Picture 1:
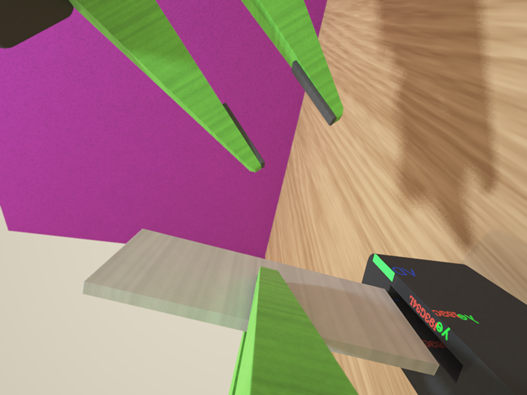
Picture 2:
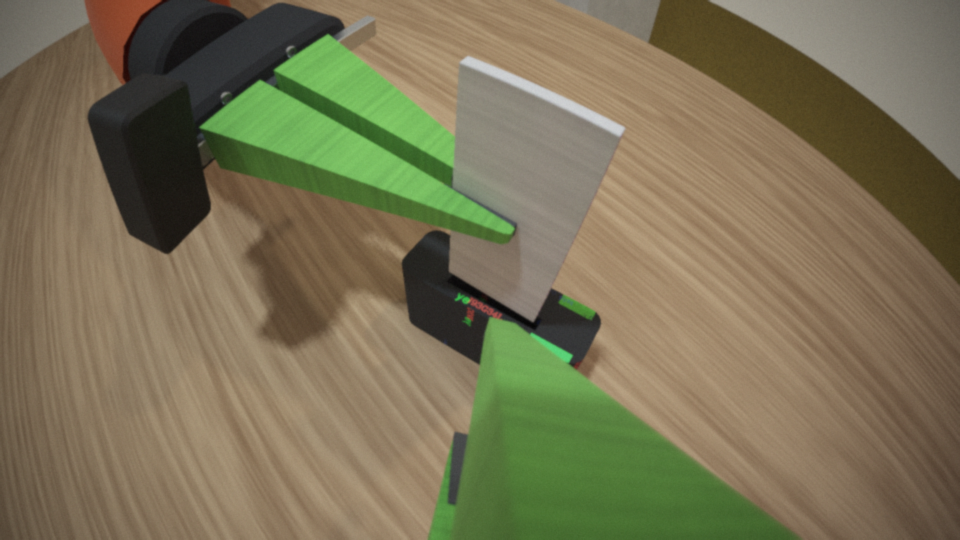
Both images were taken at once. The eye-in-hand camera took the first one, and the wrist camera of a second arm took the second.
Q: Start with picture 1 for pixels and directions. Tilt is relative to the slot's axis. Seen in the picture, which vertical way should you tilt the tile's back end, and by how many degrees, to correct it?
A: Down, 7.6°
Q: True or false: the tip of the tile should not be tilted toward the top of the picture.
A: False
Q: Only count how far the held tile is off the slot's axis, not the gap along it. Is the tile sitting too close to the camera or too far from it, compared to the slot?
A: Too close
